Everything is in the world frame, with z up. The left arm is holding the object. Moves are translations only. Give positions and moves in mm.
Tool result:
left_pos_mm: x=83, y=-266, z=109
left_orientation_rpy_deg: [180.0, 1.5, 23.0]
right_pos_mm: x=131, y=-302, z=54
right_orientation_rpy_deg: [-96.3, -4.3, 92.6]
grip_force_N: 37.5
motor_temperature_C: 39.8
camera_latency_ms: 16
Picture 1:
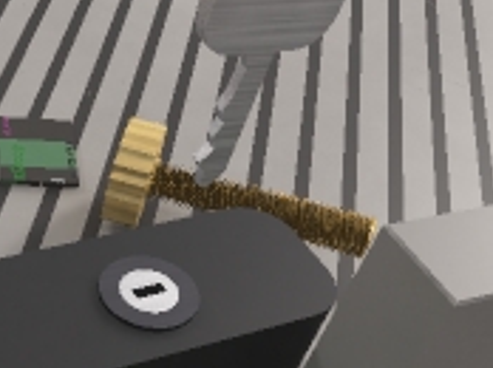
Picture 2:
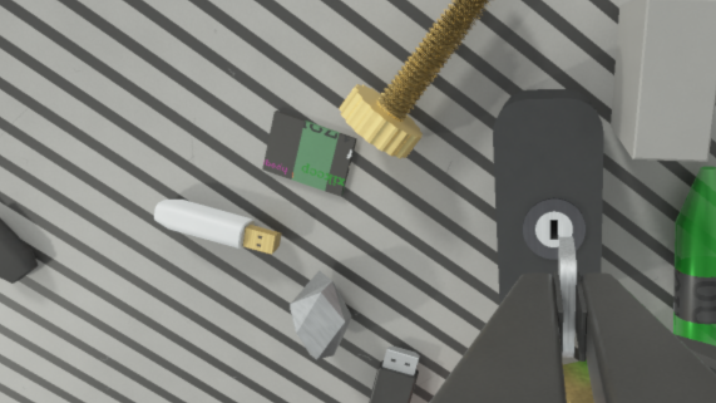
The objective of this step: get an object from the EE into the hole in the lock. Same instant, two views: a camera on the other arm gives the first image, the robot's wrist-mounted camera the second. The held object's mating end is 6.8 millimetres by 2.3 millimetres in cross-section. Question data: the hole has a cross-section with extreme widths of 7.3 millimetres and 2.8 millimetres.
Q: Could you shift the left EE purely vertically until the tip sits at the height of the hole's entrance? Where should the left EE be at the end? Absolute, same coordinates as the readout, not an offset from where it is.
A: x=83, y=-266, z=79
